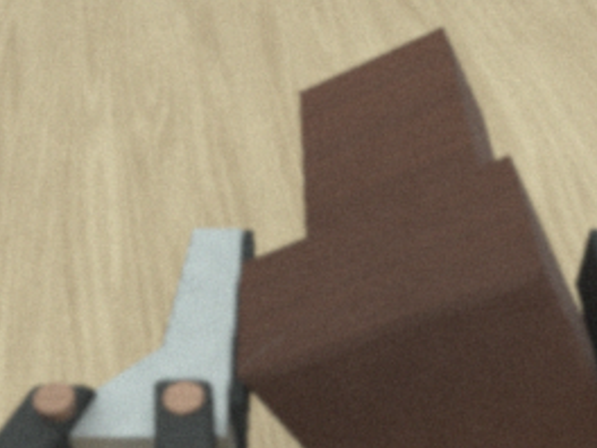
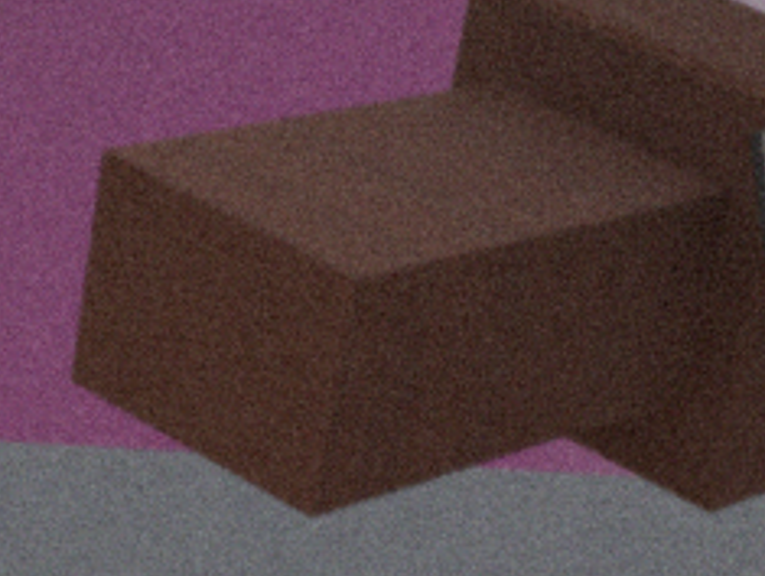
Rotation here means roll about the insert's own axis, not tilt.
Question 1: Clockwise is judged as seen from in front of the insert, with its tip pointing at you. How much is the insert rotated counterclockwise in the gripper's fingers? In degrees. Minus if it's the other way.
-27
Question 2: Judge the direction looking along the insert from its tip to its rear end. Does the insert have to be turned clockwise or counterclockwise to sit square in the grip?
counterclockwise
